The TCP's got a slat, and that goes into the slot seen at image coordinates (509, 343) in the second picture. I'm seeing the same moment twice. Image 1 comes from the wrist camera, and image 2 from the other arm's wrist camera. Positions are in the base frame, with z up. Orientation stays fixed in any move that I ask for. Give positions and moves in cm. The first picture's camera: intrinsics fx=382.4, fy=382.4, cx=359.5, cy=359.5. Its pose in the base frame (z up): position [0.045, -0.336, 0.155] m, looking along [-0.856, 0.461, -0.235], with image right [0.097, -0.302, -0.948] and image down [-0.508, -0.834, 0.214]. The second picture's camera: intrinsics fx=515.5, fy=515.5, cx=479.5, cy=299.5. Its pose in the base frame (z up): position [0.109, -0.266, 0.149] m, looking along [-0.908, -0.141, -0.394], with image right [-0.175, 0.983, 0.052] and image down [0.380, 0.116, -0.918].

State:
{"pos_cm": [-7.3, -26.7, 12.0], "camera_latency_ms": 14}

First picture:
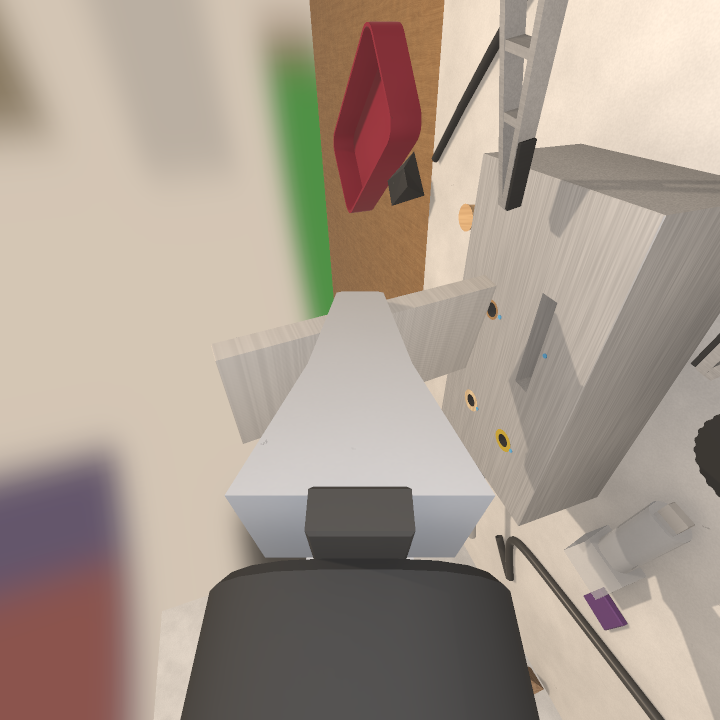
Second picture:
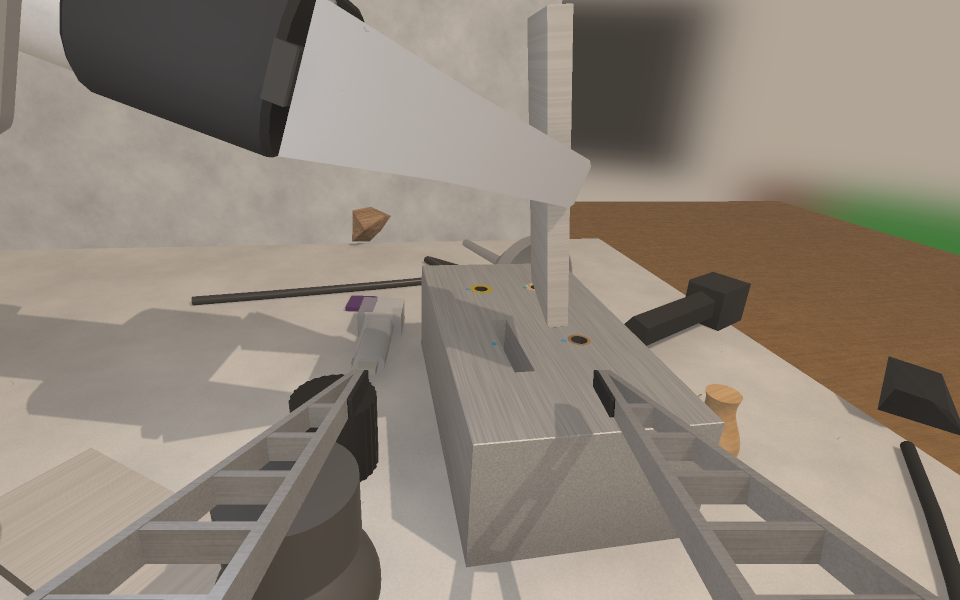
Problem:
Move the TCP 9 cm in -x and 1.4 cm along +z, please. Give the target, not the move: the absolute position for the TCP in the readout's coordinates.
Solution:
[-16.3, -26.7, 13.4]
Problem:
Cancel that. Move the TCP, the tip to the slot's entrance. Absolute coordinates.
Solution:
[-7.7, -28.0, 9.8]
